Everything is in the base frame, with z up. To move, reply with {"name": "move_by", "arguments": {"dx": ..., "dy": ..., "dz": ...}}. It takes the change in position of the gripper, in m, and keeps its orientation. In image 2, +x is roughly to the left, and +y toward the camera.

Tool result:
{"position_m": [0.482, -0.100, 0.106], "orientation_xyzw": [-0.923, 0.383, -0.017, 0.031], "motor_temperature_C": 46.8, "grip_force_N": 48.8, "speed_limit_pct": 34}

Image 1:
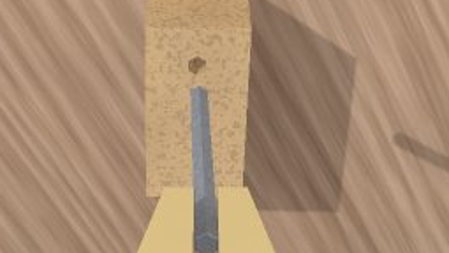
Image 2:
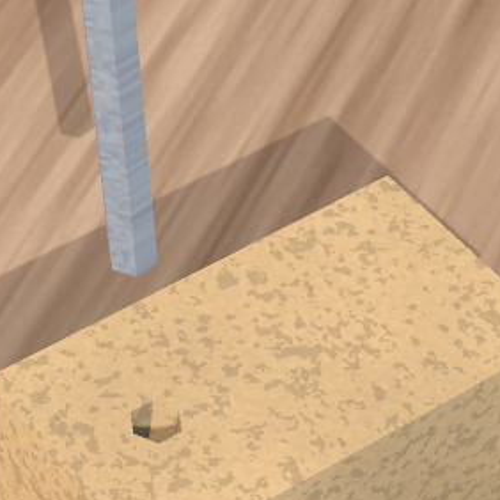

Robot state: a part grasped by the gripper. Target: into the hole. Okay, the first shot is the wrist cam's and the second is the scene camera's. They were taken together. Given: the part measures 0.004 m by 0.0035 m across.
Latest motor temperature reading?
46.8 C
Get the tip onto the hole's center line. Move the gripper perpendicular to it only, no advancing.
{"name": "move_by", "arguments": {"dx": -0.003, "dy": -0.002, "dz": 0.000}}
